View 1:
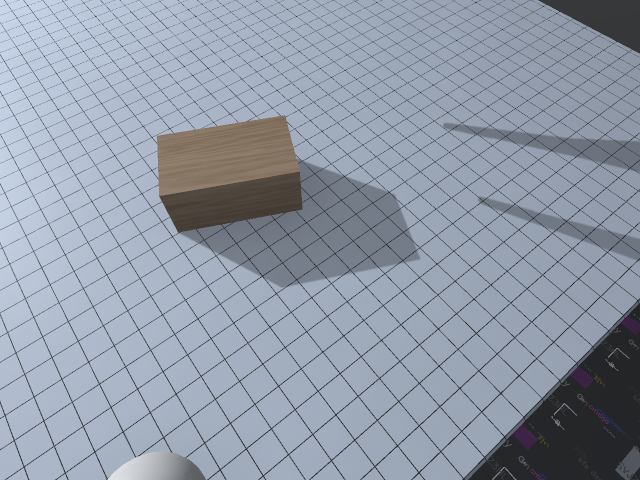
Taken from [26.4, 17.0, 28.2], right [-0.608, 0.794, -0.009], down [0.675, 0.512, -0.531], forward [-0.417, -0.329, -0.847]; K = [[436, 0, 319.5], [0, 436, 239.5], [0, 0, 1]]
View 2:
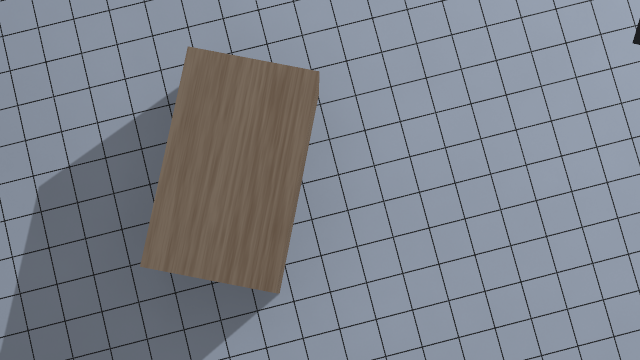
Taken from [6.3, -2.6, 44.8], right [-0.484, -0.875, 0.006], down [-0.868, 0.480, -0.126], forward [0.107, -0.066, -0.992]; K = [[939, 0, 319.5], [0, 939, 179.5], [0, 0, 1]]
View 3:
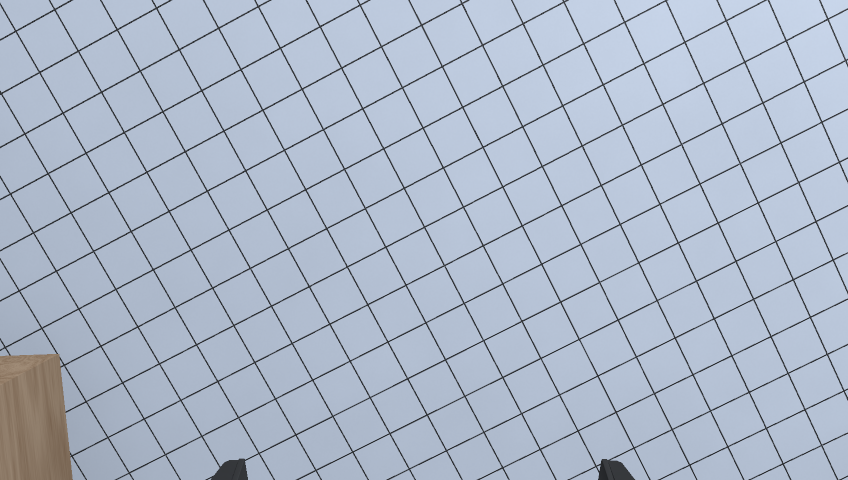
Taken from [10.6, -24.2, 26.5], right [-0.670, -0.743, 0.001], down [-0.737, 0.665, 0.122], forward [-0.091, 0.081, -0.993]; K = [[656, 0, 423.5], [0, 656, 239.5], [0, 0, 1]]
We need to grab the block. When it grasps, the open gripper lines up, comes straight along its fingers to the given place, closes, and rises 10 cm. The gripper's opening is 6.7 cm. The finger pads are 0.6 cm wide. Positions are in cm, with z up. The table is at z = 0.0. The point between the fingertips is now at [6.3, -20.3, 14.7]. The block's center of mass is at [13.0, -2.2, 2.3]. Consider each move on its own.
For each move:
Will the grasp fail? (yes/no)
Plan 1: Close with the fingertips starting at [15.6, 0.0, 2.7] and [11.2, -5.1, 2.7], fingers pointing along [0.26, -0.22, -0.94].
no
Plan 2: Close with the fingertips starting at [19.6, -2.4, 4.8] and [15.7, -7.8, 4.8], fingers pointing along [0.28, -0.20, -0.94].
yes
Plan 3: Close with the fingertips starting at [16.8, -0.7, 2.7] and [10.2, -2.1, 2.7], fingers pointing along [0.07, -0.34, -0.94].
yes
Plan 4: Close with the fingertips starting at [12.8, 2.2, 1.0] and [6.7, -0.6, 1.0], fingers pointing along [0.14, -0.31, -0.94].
yes
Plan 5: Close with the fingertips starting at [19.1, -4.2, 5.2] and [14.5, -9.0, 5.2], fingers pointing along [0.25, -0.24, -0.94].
yes
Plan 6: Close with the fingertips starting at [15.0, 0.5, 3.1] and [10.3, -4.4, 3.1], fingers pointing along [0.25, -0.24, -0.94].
no
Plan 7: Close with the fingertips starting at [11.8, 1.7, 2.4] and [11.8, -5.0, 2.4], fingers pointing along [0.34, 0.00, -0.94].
yes
